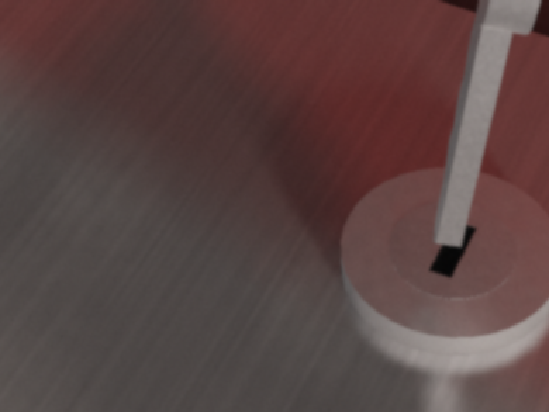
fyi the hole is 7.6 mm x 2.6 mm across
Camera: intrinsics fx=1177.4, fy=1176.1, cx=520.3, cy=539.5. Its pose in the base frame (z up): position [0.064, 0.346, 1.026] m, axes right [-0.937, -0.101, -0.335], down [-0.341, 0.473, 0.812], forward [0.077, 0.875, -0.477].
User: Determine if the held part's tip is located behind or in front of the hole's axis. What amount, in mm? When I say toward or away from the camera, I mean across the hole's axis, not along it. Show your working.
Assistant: Tip at (445, 234), hole at (453, 249)
Gap along the axis ≈ 5.3 mm
Pushed straight in, it lands at (443, 270)
Its miss has a component of 22.1 px toward the viewer
Scale that way ≈ 7.37 px/mm
Offset = 22.1 / 7.37 = 3.0 mm
Final answer: in front, 3.0 mm
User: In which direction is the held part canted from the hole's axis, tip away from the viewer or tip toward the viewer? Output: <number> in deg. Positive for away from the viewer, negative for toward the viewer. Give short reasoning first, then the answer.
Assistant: If it were straight, the held part would be seen about 43° from end-on
It's seen about 40° from end-on
Its tail end leans 43 - 40 = 3° toward the viewer, so its tip points away from the viewer
Final answer: 3
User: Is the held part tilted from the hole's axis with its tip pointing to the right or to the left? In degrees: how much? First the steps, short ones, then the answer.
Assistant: Tip at (445, 234)
20 mm back along its center line: (480, 81)
If it were straight, that would be at (456, 69)
The difference has a component of 24.1 px to the right
At about 11.88 px/mm, that's 24.1 / 11.88 = 2.0 mm
Its tail end leans asin(2.0 / 20) = 6° that way, so its tip points to the left
Final answer: left, 6 degrees
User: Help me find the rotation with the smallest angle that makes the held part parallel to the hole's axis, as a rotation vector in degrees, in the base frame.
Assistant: [1, 0, 6]
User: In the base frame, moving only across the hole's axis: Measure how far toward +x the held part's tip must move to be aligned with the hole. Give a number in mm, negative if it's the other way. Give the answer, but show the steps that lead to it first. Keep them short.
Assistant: Move to the right ≈ 0.8 mm, along [-0.95, 0.00, -0.31]
Move away from the viewer ≈ 3.0 mm, along [0.31, 0.00, -0.95]
x: 0.8 × -0.95 + 3.0 × 0.31 = 0.2 mm
Final answer: 0.2
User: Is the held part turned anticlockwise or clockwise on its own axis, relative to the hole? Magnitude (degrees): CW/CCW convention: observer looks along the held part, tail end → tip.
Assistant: anticlockwise, 19 degrees
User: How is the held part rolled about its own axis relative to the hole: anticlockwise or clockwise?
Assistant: anticlockwise
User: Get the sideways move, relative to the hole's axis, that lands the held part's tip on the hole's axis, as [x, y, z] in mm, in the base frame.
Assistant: [0.2, 0.0, -3.1]
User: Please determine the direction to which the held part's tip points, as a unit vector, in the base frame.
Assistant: [0.11, 0.99, -0.02]
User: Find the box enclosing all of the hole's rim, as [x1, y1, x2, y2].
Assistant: [428, 220, 477, 278]
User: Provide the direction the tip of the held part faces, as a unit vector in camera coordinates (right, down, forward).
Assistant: [-0.20, 0.42, 0.89]
